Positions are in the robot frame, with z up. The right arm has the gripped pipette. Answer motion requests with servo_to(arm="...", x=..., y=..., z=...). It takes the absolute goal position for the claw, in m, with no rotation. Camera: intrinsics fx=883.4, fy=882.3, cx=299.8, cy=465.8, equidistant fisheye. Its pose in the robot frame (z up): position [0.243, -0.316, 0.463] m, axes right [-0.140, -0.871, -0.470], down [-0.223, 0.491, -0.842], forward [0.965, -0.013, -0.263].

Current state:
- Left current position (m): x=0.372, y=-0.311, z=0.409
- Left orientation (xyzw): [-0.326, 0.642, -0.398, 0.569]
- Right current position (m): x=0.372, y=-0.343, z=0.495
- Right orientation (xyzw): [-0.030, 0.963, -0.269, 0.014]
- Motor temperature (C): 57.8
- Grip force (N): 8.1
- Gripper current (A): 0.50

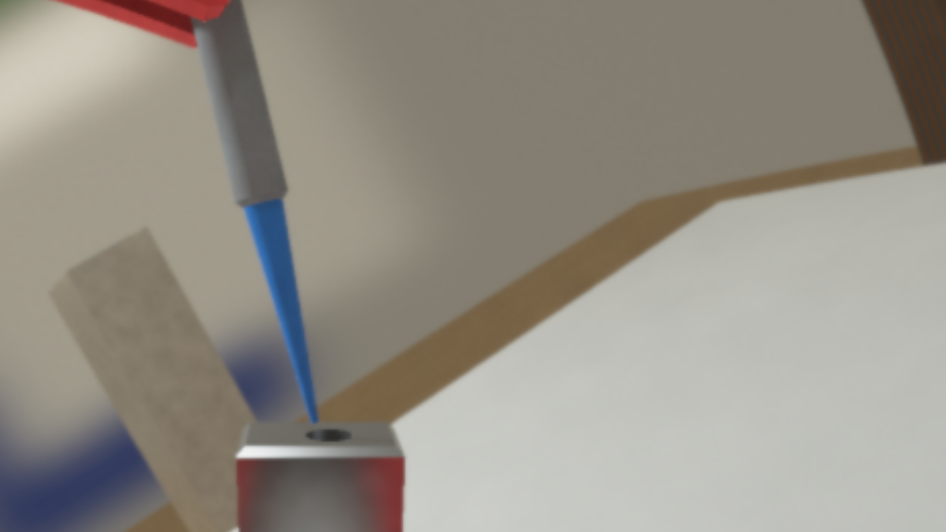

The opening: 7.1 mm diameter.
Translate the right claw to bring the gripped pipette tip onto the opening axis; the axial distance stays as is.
servo_to(arm="right", x=0.372, y=-0.345, z=0.494)

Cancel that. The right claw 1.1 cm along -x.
servo_to(arm="right", x=0.361, y=-0.343, z=0.495)

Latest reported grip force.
8.1 N
